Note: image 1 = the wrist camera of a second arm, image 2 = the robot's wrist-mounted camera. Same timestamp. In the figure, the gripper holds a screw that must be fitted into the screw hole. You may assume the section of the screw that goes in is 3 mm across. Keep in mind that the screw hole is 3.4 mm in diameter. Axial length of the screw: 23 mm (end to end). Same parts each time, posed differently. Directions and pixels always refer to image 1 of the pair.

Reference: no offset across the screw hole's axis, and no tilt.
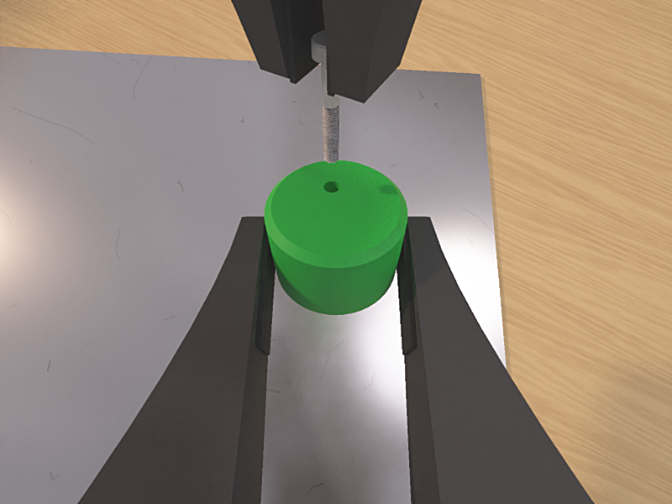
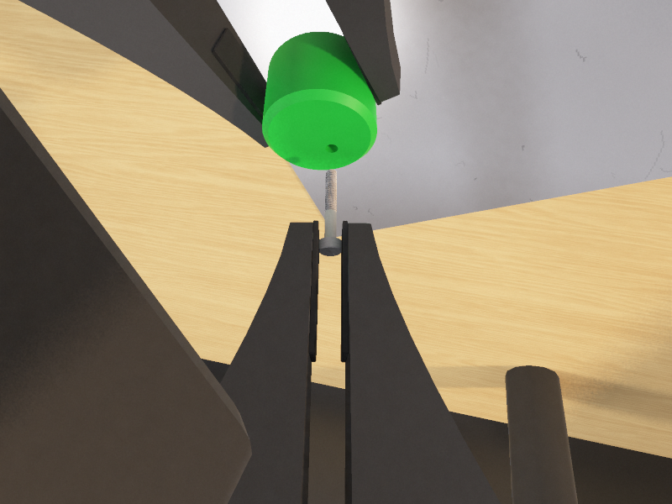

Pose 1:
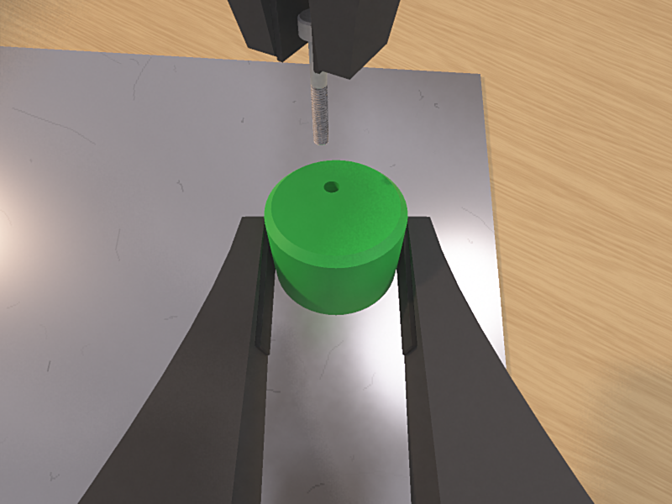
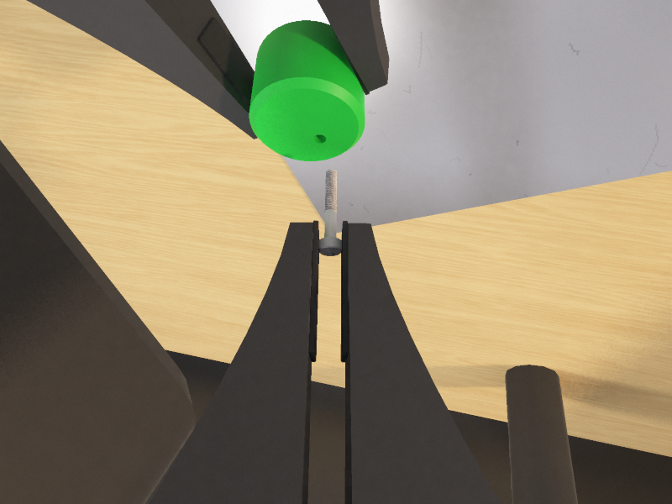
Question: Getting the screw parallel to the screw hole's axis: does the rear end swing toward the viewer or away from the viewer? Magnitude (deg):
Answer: 0 degrees
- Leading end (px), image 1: (321, 141)

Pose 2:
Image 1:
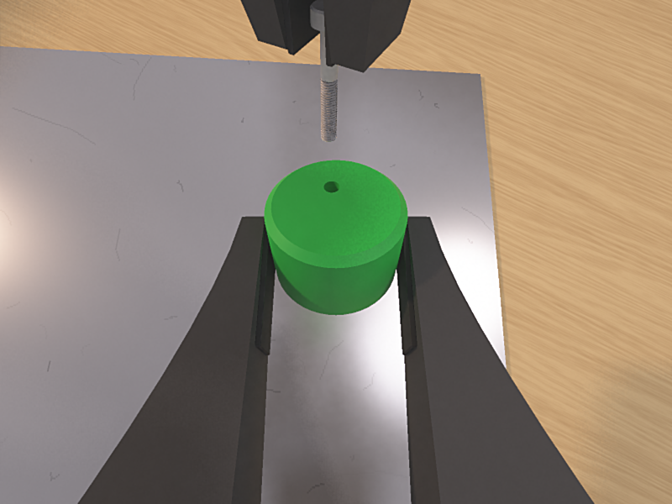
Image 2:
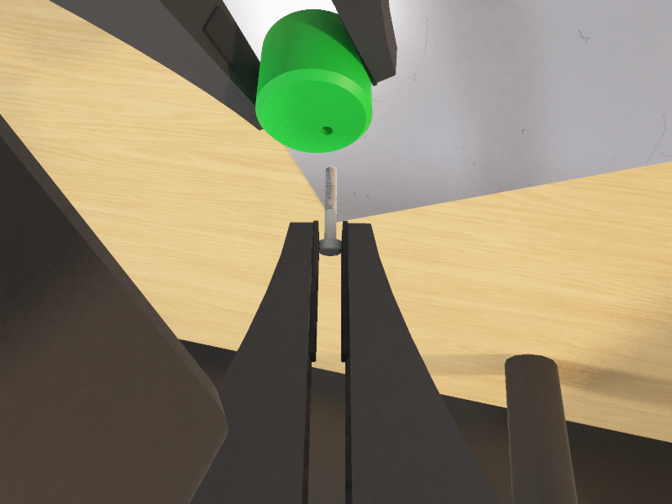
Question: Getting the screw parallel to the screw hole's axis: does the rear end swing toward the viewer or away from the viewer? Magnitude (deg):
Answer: Toward, 2 degrees
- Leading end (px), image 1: (328, 137)

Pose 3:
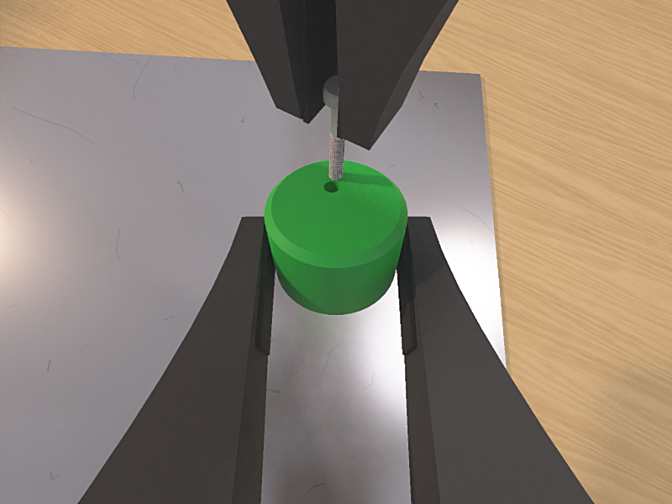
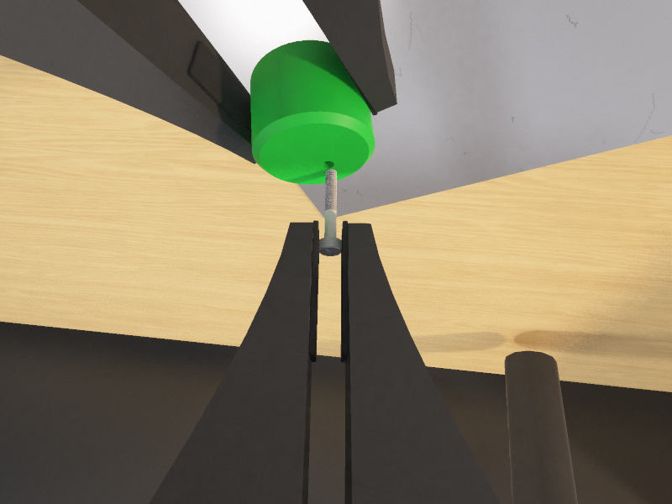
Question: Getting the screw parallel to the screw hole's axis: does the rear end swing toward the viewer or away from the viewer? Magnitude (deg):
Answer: Away, 8 degrees
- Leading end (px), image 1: (335, 175)
